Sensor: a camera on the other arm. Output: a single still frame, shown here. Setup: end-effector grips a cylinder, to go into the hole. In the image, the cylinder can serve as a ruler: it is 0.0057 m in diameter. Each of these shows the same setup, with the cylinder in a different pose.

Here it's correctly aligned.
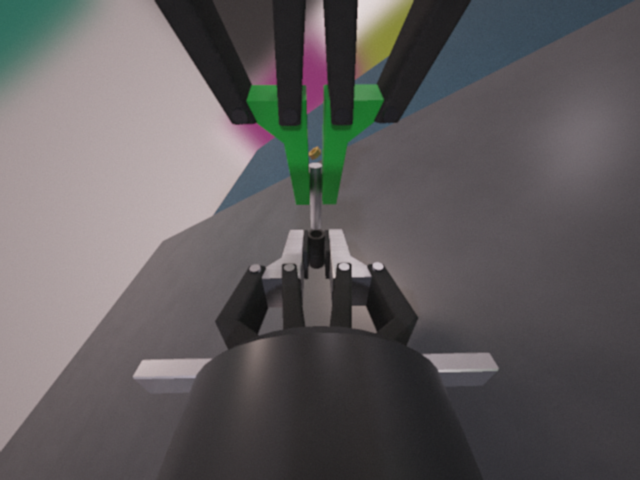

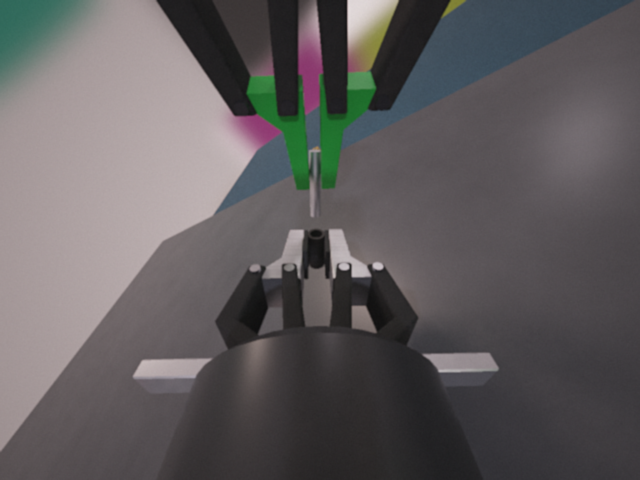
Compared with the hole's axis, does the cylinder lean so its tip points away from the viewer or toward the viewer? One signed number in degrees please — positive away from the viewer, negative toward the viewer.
-8
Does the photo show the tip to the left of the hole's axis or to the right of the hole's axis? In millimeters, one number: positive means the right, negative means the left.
0
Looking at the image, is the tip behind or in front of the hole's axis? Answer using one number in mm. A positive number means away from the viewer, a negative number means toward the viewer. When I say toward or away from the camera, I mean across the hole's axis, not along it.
7
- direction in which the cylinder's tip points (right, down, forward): [0.00, 0.85, 0.53]

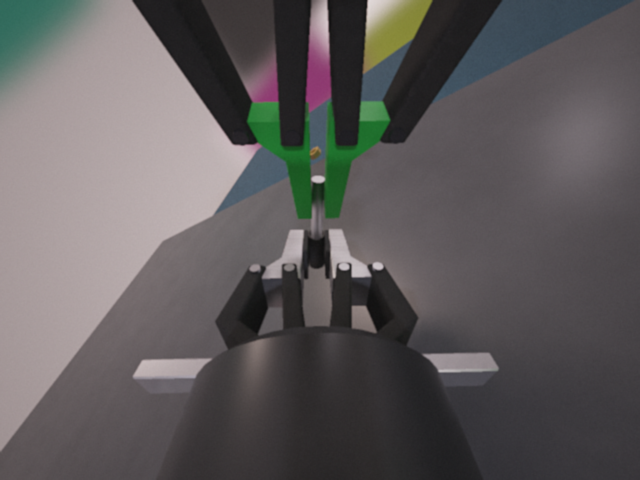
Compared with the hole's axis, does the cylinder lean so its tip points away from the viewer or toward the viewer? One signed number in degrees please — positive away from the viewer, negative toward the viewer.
4
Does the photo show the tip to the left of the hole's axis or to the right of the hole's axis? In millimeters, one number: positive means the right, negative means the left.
0
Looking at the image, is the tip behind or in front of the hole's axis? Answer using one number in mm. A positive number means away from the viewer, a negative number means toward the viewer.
-4
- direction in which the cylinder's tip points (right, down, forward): [-0.03, 0.72, 0.70]

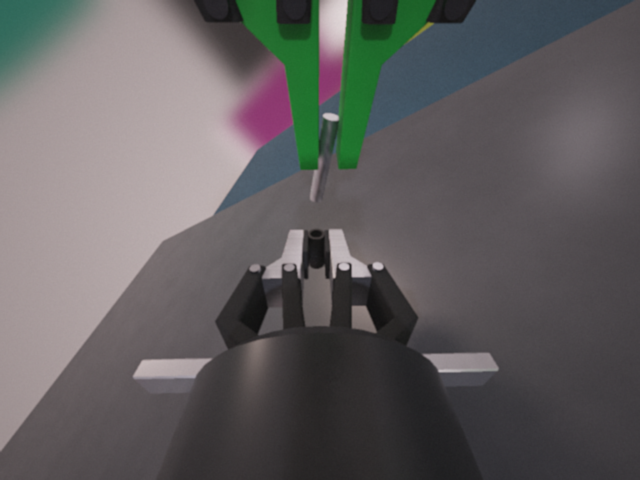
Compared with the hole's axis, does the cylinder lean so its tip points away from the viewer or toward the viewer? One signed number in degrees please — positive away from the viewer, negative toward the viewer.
9
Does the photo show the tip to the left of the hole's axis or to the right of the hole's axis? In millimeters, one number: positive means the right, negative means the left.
0
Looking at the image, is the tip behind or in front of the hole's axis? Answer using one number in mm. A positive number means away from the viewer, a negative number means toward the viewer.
-11
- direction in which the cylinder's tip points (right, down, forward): [-0.16, 0.66, 0.74]

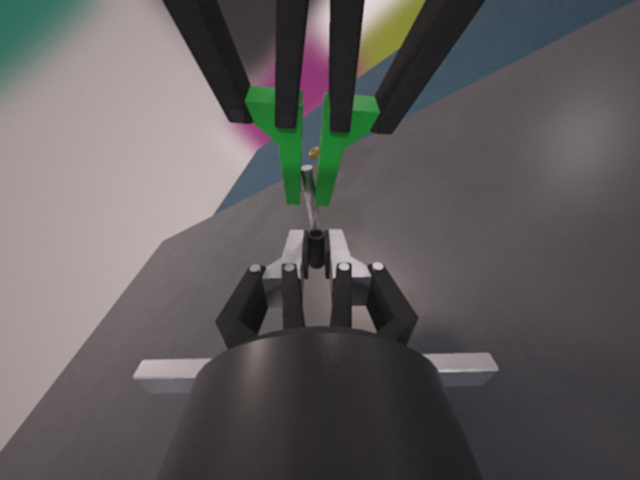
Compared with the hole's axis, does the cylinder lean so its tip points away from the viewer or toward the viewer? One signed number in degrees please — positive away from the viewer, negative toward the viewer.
0
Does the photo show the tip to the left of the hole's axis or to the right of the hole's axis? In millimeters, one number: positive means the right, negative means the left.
0
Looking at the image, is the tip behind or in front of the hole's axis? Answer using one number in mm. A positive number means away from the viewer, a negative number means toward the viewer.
3
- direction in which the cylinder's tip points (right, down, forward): [0.12, 0.76, 0.64]

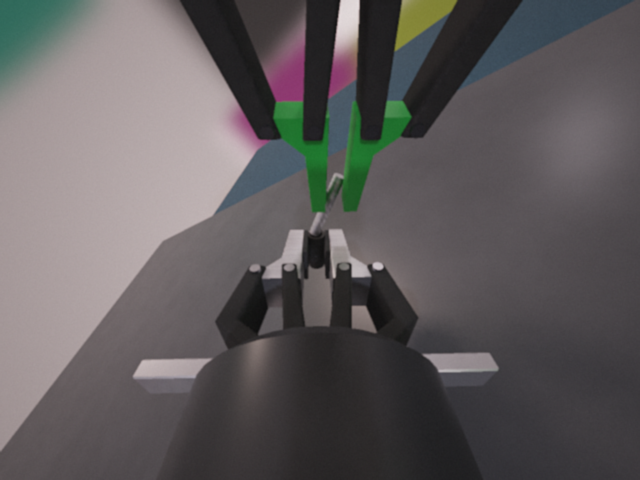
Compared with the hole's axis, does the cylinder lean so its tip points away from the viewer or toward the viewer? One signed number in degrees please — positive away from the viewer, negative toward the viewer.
-6
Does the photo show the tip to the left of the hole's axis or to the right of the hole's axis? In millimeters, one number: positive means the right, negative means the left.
-1
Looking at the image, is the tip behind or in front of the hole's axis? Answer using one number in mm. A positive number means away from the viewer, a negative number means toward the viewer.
-1
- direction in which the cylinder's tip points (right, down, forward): [-0.36, 0.77, 0.52]

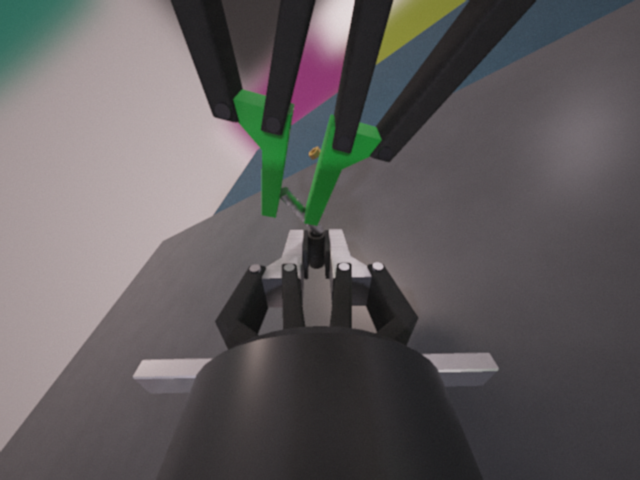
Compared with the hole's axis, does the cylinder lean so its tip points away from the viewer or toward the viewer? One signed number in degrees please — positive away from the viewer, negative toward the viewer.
17
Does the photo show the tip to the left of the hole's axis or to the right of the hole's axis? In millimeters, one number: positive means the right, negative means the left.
1
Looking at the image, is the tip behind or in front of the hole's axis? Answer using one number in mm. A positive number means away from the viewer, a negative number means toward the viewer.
1
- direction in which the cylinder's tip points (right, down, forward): [0.46, 0.47, 0.75]

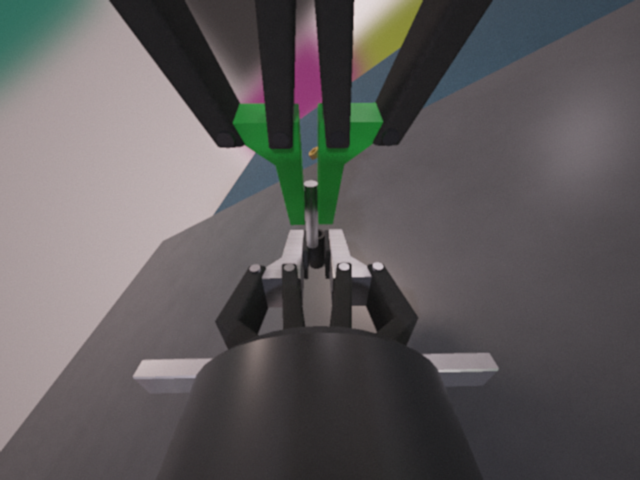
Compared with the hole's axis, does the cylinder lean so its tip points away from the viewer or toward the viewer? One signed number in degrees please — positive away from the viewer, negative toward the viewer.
0
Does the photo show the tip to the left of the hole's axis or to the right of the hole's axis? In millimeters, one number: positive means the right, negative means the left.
-2
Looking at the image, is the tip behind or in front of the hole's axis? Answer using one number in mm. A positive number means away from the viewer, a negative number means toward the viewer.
-11
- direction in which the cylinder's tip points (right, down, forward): [0.00, 0.77, 0.64]
